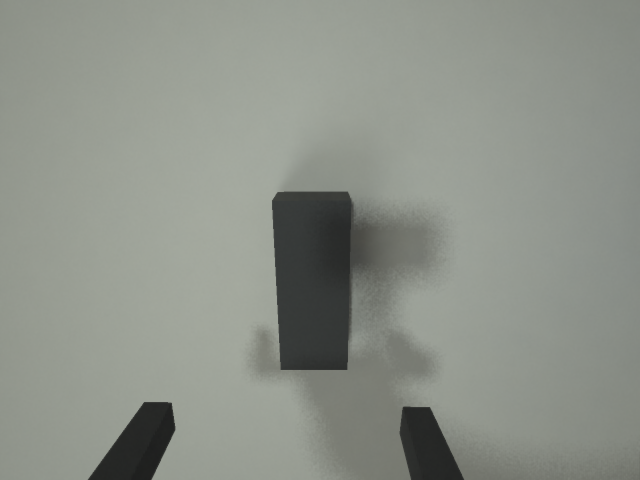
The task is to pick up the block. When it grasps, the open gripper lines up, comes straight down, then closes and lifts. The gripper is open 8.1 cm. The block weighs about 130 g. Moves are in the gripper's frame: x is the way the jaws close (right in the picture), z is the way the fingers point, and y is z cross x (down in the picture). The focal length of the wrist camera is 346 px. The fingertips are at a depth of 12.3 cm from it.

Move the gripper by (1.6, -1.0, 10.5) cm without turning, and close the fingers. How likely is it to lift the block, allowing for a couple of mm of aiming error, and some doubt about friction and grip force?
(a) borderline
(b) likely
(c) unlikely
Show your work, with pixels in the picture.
Open fingertips: (263, 271) and (391, 274)
Their height above the table: 1.8 cm
Way in: clear.
The fingers overlap it by 0.9 cm from their tips.
Width at the pads: 4.4 cm
Once gripped, the pads press on it head-on.
Weight: about 130 g
Center of mass: (313, 283), 0.9 cm horizontally from the middle of where it's gripped
The pads can hold that.
Answer: b
